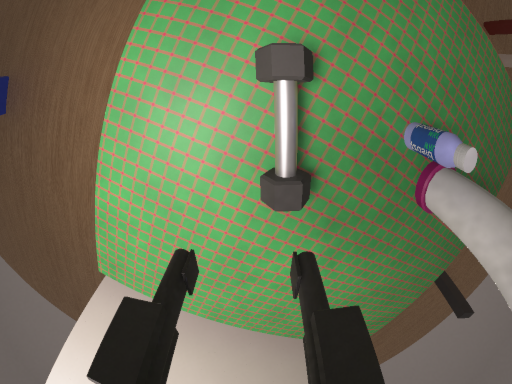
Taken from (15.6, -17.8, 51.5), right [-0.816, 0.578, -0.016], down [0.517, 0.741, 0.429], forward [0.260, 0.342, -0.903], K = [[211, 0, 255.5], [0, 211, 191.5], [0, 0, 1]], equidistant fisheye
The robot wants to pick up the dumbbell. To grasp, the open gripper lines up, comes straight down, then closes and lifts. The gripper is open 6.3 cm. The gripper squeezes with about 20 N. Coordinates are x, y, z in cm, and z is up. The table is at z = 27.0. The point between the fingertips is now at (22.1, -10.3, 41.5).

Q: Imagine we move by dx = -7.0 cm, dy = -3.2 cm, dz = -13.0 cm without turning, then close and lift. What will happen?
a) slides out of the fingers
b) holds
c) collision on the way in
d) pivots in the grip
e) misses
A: b

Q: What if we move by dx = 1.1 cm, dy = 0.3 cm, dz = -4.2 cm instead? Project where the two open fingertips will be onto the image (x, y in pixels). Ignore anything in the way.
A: (201, 234) and (275, 235)

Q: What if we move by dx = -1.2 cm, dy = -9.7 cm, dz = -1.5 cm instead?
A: (119, 131) and (213, 122)

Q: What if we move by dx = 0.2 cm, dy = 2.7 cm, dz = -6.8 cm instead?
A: (230, 230) and (294, 230)

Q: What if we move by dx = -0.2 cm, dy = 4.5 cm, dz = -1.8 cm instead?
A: (241, 277) and (316, 276)
